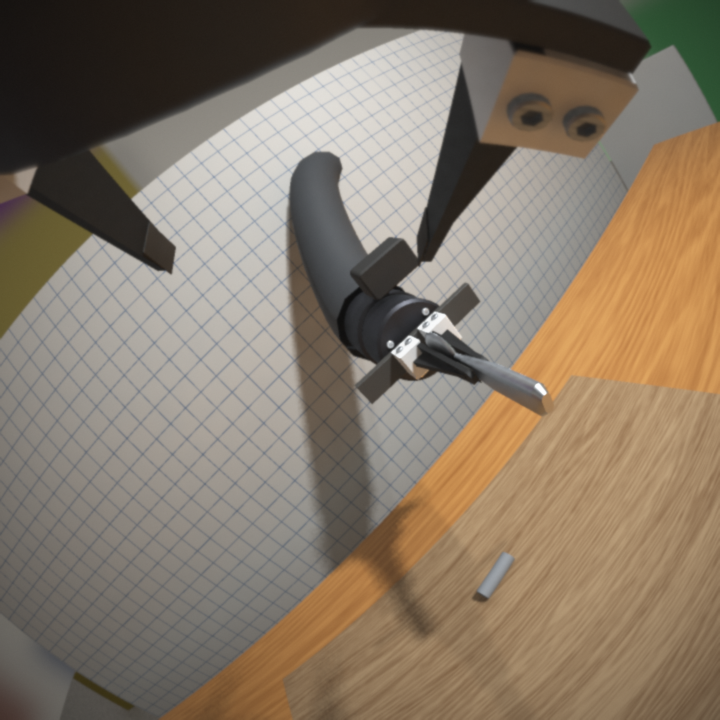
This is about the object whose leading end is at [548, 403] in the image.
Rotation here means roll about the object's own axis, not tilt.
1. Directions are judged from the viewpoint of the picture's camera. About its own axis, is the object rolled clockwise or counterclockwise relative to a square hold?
Clockwise
